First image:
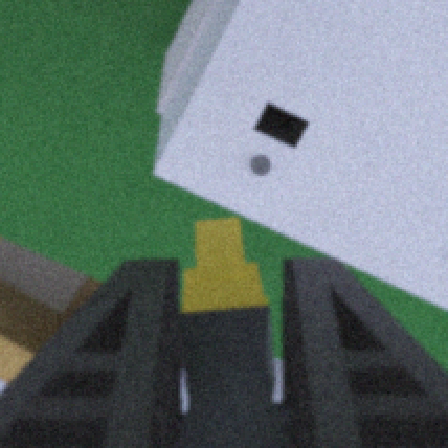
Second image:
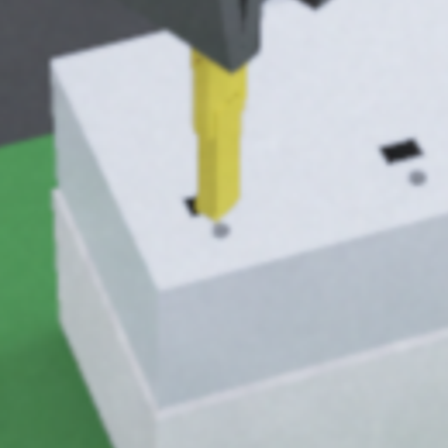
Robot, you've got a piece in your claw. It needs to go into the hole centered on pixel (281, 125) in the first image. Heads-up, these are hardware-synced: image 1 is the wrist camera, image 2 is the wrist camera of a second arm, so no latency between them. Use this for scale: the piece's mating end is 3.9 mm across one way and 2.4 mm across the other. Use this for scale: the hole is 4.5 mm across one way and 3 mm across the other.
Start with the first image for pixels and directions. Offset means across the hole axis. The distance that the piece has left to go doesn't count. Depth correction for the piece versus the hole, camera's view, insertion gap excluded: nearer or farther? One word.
nearer

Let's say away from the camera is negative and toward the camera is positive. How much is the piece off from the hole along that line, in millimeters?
-6.6 mm

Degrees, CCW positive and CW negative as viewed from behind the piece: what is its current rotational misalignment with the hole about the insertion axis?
31°

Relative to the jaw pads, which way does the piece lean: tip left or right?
Left

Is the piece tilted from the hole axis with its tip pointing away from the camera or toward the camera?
Away

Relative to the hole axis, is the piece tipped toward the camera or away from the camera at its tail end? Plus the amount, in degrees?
Toward, 3 degrees

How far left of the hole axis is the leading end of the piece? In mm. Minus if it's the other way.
6.3

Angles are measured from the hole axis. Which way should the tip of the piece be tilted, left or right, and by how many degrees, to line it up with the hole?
Right, 2 degrees

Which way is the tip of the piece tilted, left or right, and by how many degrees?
Left, 2 degrees

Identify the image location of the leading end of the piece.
(218, 229)

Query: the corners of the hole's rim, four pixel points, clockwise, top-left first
(267, 101), (310, 122), (295, 149), (253, 129)

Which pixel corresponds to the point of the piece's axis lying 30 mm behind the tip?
(229, 376)

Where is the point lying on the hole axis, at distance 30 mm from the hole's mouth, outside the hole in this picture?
(298, 252)

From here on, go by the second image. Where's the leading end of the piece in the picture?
(218, 210)

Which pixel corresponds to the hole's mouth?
(206, 203)

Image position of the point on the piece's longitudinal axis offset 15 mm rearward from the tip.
(219, 93)

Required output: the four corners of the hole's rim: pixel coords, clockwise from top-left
(181, 198), (221, 187), (231, 207), (191, 218)

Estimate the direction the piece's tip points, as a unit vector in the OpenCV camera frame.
[0.02, 0.60, 0.80]

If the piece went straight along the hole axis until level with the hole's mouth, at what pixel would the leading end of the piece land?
(216, 268)

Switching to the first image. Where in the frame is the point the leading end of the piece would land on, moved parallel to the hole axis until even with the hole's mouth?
(218, 195)
